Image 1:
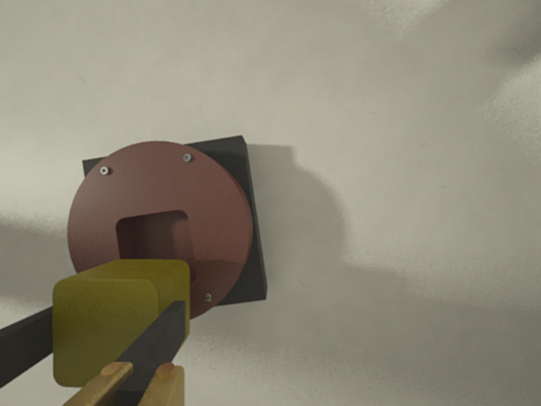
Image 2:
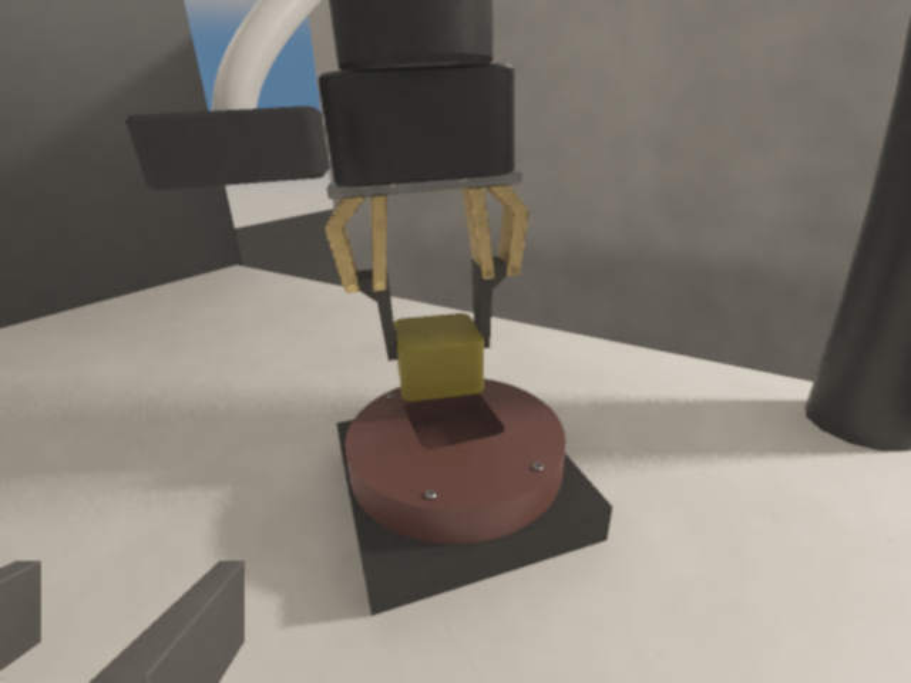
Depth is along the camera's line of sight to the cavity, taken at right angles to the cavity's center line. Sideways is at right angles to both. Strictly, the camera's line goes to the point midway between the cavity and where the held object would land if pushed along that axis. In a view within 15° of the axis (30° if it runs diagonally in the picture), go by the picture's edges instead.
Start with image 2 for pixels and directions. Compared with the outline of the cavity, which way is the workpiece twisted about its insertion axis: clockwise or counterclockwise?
It's twisted clockwise.
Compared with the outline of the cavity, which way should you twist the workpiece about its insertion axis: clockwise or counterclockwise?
Twist it counterclockwise.
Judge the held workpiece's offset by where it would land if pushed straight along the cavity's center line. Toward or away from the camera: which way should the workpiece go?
Toward the camera
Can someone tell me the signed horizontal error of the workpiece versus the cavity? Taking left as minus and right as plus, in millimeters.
-7.7 mm
